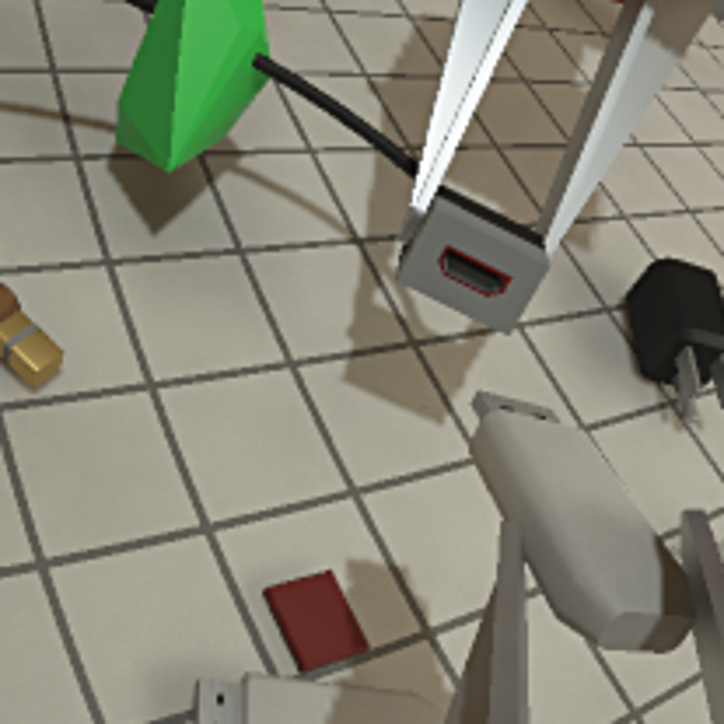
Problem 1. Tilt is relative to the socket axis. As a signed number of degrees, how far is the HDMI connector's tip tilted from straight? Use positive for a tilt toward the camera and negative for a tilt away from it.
+9°
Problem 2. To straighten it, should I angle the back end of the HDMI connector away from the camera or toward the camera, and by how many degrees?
Toward the camera, 9 degrees
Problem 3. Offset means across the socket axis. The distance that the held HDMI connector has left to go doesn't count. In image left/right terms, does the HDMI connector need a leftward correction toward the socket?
Yes
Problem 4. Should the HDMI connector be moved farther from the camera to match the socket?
No
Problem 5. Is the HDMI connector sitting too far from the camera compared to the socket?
Yes
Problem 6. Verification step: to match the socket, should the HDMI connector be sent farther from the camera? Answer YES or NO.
NO
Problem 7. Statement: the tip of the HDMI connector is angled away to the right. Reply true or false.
false
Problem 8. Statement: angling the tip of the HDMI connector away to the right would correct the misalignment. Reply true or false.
true
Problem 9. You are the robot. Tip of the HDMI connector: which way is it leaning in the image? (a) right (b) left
b
